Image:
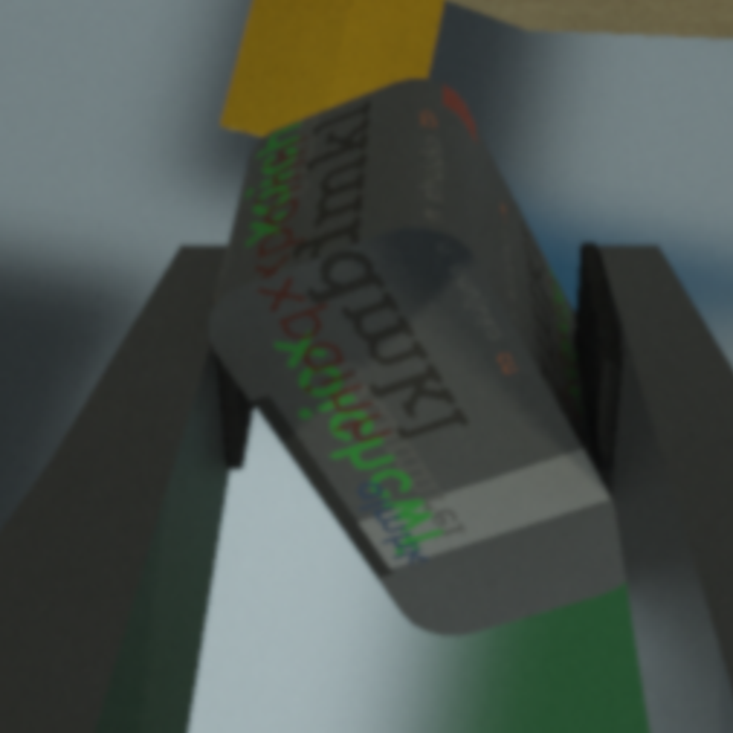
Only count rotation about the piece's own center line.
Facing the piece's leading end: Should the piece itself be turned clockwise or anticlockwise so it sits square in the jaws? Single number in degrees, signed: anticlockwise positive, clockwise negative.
25
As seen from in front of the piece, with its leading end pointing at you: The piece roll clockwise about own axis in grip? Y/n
yes
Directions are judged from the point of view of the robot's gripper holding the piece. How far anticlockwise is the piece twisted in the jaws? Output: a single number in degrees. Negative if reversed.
25
